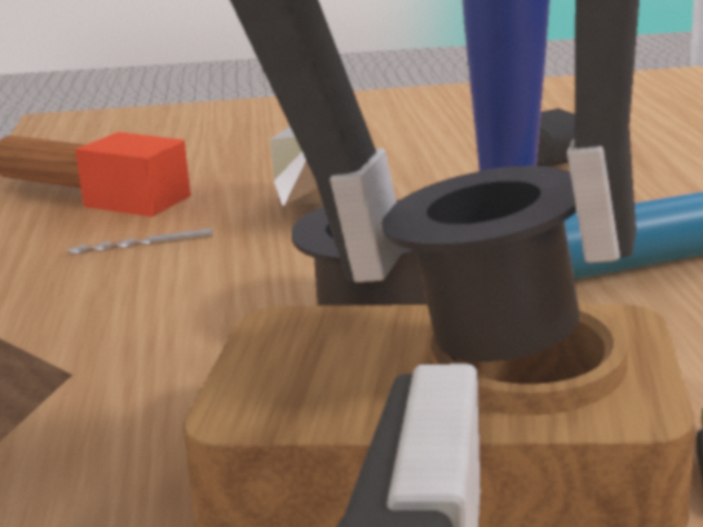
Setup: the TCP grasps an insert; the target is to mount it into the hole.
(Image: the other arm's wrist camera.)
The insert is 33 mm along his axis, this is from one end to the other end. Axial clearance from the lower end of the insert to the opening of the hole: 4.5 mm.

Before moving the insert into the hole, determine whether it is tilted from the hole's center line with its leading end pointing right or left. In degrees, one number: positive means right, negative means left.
9

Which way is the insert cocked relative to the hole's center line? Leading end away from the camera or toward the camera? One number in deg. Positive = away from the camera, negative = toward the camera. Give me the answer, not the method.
-1
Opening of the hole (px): (529, 339)
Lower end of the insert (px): (507, 324)
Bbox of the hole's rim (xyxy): [453, 305, 605, 379]
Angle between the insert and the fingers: 0°
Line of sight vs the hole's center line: 61°
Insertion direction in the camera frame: [0.01, 0.95, 0.32]
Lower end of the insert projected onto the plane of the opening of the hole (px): (507, 340)
